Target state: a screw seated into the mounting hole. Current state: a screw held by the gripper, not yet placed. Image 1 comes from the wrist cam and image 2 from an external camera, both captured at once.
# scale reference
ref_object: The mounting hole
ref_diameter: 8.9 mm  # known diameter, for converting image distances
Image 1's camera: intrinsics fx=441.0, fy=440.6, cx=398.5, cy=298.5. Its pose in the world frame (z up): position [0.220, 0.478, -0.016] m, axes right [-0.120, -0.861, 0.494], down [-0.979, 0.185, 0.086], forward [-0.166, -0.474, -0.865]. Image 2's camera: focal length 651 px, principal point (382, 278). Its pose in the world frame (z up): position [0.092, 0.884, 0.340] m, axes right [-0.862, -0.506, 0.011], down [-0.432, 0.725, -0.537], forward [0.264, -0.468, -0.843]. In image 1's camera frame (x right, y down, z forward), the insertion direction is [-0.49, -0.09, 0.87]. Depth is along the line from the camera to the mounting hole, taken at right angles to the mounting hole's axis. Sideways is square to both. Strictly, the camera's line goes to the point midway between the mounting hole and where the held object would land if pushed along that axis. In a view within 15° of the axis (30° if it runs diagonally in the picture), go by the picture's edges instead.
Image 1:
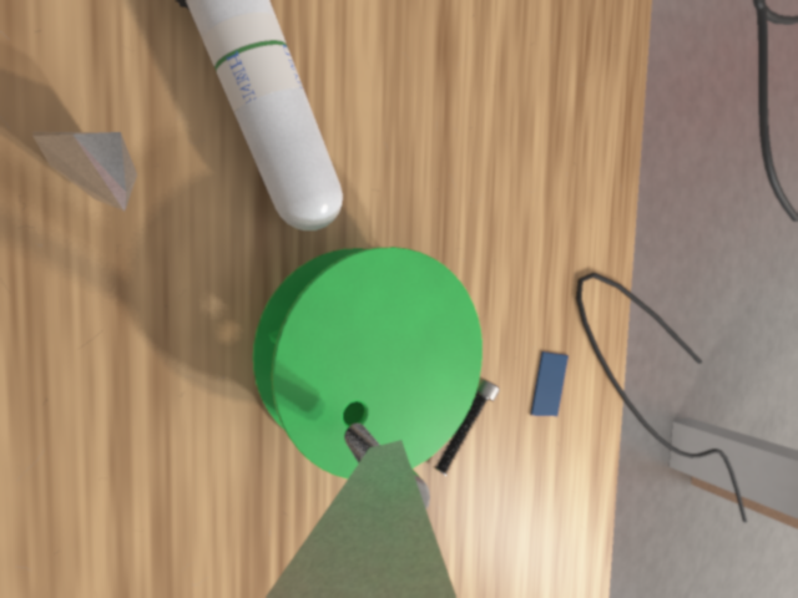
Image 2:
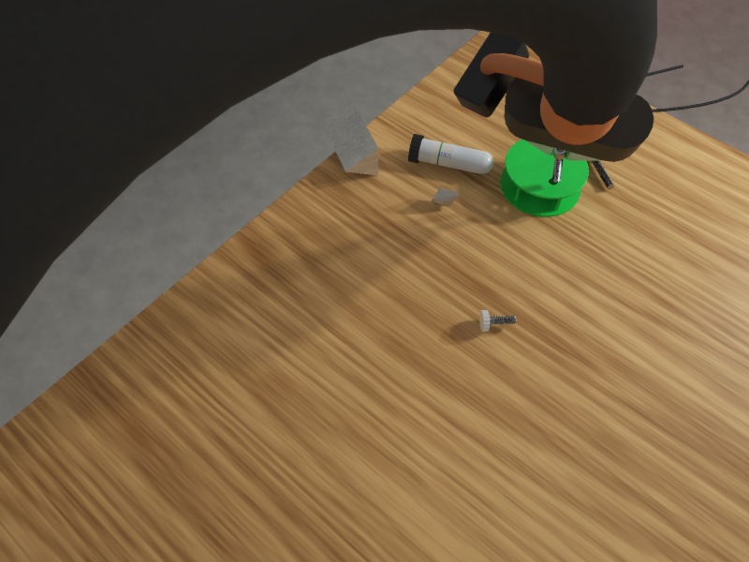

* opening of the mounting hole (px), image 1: (355, 414)
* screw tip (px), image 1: (355, 435)
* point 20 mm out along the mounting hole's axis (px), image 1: (382, 435)
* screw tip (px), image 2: (556, 179)
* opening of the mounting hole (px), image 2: (553, 181)
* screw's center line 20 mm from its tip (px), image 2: (557, 167)
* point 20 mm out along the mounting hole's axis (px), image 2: (557, 167)
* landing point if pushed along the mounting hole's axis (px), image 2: (554, 185)
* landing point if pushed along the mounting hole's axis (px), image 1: (345, 426)
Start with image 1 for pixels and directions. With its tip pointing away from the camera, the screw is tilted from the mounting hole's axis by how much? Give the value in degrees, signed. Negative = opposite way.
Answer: +10
